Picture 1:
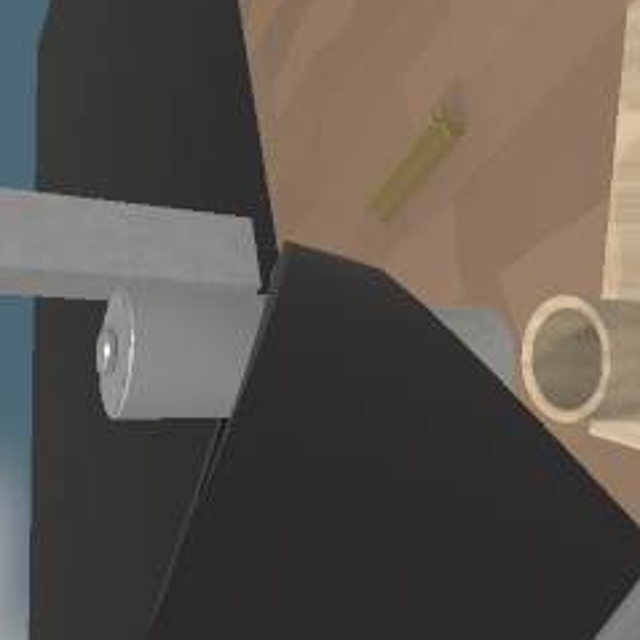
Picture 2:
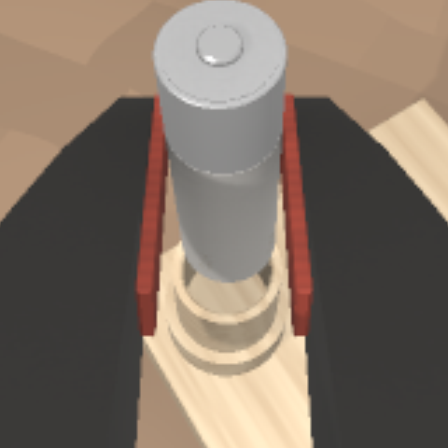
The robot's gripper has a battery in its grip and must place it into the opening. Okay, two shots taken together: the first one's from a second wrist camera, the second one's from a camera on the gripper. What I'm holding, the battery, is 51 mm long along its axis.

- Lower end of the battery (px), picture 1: x=483, y=359
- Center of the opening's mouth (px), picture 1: x=563, y=358
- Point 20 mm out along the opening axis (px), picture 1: x=453, y=353
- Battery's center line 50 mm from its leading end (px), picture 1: x=112, y=351
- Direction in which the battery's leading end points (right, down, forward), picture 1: [0.87, 0.09, 0.48]
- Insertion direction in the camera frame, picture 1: [0.86, 0.10, 0.49]
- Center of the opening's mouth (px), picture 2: x=227, y=268
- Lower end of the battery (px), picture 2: x=228, y=238
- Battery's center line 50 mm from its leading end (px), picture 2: x=219, y=49
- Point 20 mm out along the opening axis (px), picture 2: x=227, y=219
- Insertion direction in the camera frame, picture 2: [0.00, 0.58, 0.81]
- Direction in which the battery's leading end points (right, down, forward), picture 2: [0.02, 0.58, 0.81]
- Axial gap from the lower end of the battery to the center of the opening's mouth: 15.6 mm
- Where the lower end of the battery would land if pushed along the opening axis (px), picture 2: x=228, y=274
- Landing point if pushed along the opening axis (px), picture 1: x=568, y=362
